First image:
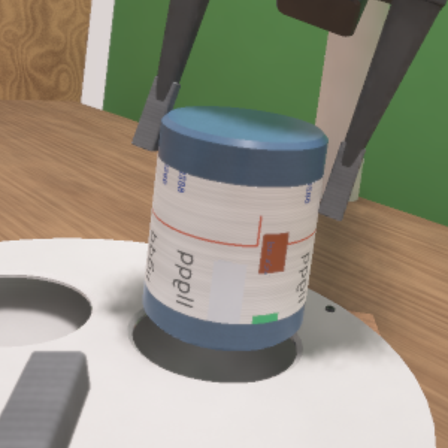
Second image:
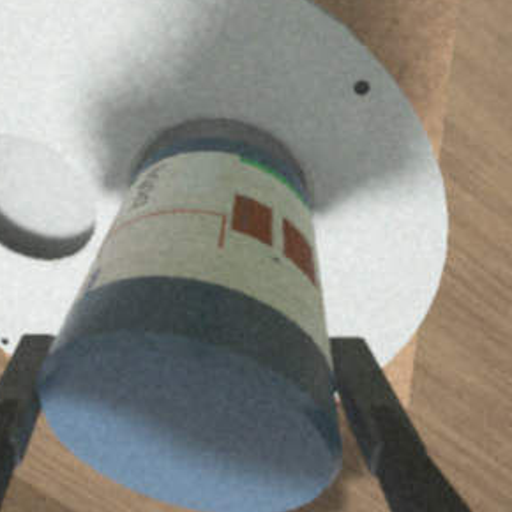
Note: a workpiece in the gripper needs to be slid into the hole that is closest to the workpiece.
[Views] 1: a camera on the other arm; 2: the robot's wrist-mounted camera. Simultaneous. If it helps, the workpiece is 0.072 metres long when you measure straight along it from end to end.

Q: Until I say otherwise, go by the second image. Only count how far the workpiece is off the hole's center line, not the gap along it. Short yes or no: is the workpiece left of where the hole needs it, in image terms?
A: No
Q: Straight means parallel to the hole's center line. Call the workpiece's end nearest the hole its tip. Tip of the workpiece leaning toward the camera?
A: Yes
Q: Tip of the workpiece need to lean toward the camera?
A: No
